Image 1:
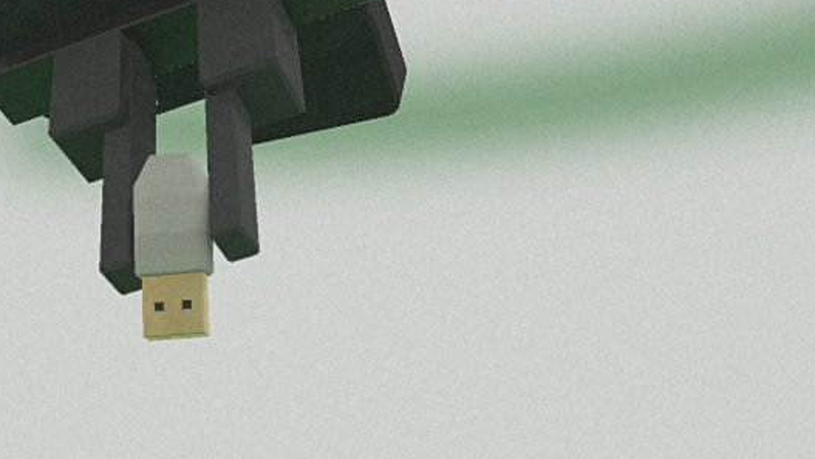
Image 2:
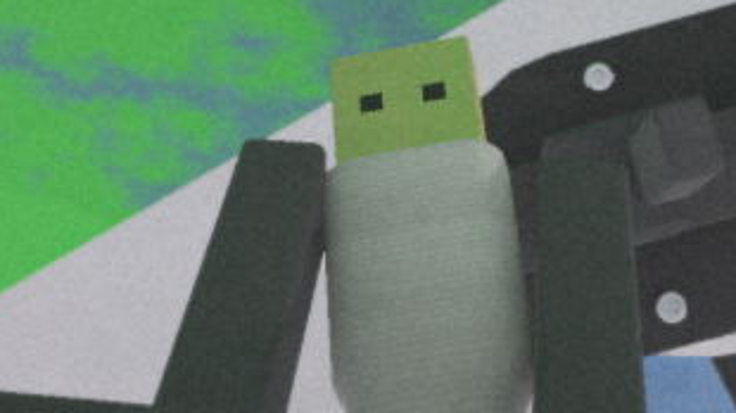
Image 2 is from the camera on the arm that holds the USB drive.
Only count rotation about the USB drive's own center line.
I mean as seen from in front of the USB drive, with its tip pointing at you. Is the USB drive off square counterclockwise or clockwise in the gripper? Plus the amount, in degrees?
Clockwise, 10°
